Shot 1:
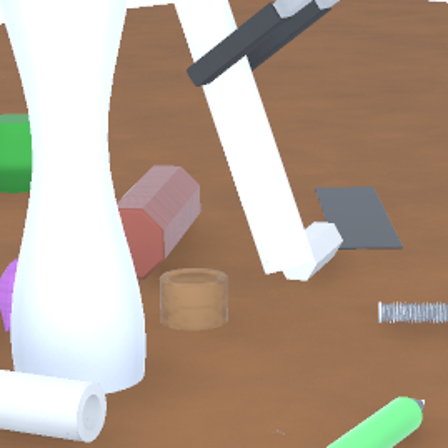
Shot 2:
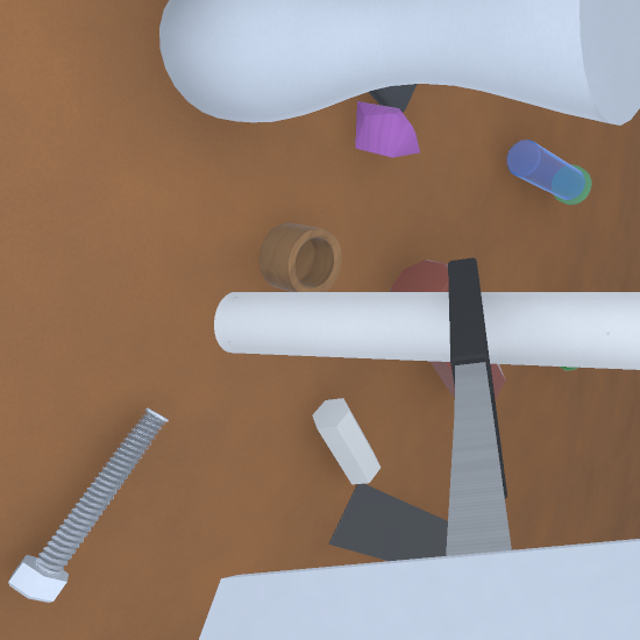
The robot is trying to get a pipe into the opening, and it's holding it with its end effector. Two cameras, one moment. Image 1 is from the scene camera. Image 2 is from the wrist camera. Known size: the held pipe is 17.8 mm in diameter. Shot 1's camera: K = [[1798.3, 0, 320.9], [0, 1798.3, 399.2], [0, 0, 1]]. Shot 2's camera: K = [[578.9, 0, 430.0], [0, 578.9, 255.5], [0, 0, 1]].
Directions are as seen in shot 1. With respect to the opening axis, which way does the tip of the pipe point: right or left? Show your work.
Tip at (289, 265)
50 mm back along its center line: (243, 129)
If it were straight, that would be at (288, 123)
The difference has a component of 44.9 px left
At about 2.9 px/mm, that's 44.9 / 2.9 = 15.5 mm
Its rear end leans asin(15.5 / 50) = 18° that way, so its tip points right
Answer: right

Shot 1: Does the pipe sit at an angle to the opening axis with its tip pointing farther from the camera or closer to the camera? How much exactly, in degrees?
10° closer

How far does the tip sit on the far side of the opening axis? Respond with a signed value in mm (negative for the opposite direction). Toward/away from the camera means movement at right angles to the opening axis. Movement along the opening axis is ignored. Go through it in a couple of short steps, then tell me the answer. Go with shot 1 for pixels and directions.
Shot 1: tip at (289, 265), opening at (193, 276)
Shot 2: tip at (234, 322), opening at (317, 263)
Let g be the gap along the axis, d the offset away from shot 1's camera, and s the offset to the right in shot 1
s ≈ 34.4 mm
In shot 1 it looks 3.2 mm out along the axis: 0.97 g + 0.26 d - 0.01 s = 3.2
In shot 2 it looks -19.0 mm out along the axis: 0.68 g + 0.68 d - 0.29 s = -19.0
Solving: g = 9.9 mm, d = -23.1 mm
Answer: -23.1
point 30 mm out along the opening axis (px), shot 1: (191, 195)
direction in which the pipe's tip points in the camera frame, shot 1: [0.31, 0.94, 0.16]
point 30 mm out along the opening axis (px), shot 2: (379, 277)
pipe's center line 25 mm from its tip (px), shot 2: (309, 323)
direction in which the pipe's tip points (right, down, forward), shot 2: [-0.95, 0.02, 0.33]
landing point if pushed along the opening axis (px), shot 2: (215, 315)
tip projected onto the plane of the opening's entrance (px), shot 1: (289, 292)
